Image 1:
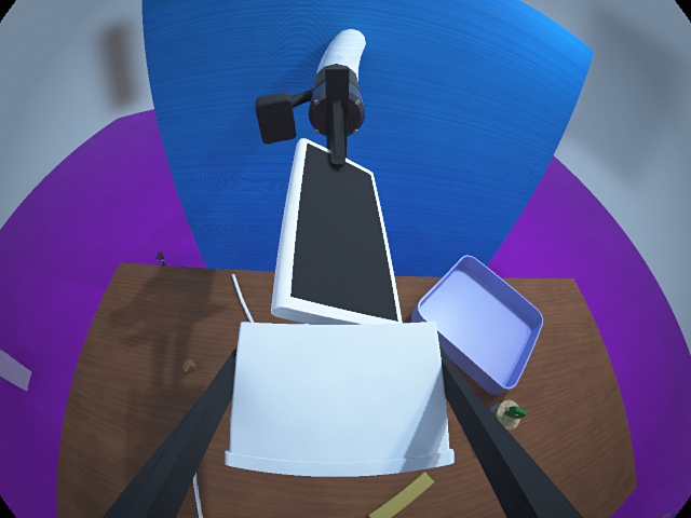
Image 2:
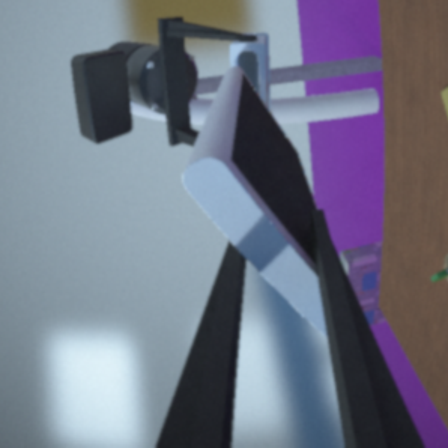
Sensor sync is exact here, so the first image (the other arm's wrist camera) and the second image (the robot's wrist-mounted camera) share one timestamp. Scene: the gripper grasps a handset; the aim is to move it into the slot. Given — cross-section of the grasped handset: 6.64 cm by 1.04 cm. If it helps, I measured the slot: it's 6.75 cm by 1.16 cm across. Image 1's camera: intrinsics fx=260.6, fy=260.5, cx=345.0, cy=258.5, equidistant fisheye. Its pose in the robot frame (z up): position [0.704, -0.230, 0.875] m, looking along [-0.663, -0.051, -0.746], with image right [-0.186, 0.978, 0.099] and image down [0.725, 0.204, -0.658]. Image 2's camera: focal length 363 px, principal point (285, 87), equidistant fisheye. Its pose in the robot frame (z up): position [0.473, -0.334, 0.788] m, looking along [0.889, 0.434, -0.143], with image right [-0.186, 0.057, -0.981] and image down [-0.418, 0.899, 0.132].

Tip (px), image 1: (345, 326)
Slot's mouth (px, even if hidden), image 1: (338, 332)
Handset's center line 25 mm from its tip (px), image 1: (342, 278)
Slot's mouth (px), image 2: (249, 108)
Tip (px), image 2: (262, 116)
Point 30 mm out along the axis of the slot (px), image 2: (246, 126)
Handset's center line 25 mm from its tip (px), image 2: (264, 129)
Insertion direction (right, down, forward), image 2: [-0.03, -0.23, 0.97]
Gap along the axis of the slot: 5.3 mm
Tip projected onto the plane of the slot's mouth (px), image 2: (263, 113)
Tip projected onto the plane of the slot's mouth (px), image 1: (345, 337)
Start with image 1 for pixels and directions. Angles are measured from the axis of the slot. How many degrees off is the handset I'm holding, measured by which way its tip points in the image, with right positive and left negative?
2°
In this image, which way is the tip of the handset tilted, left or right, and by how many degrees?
Right, 2 degrees
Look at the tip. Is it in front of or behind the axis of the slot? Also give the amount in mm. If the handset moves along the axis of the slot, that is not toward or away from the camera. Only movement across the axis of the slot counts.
7.6 mm behind
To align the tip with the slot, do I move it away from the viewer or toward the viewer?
Toward
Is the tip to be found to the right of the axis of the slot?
Yes
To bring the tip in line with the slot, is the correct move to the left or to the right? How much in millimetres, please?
2.9 mm left
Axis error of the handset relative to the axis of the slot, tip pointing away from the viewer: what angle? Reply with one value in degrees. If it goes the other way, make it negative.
-3
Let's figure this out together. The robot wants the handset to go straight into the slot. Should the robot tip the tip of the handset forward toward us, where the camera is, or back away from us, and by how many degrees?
Back away from us, 3 degrees.
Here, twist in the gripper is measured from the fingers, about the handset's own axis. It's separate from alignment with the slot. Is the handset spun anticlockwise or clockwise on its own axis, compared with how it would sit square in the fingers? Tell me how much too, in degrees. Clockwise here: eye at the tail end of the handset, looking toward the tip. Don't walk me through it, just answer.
32° anticlockwise
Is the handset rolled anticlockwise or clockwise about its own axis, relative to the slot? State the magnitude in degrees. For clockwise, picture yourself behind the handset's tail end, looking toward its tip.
31° anticlockwise
